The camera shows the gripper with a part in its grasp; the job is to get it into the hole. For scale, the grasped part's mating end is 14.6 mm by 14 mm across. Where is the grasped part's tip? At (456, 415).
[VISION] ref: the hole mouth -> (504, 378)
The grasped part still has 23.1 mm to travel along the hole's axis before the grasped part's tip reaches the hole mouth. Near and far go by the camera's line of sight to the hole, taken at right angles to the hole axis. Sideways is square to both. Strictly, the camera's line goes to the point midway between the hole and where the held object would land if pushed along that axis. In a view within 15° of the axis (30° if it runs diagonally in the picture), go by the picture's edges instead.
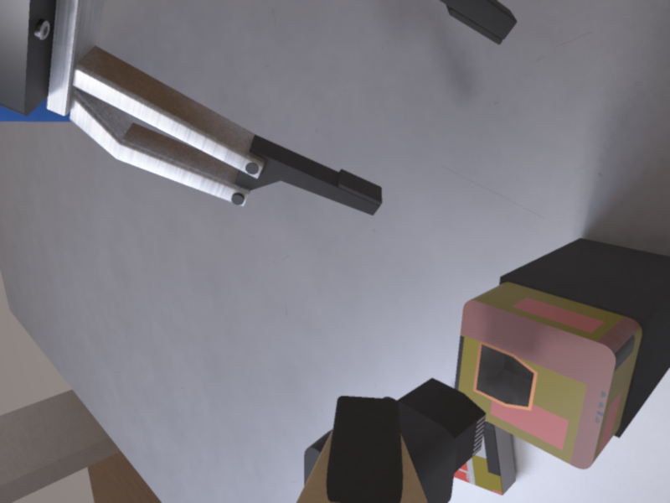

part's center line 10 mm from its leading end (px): (431, 435)
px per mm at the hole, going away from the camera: 3.0
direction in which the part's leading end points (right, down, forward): [0.72, -0.21, 0.66]
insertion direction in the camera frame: [0.72, -0.21, 0.66]
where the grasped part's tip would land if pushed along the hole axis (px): (504, 378)
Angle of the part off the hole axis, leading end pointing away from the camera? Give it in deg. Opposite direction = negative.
0
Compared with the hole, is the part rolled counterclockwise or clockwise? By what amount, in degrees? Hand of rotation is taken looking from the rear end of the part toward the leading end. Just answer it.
0°
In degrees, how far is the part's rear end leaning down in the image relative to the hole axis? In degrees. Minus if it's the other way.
0
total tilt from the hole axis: 0°
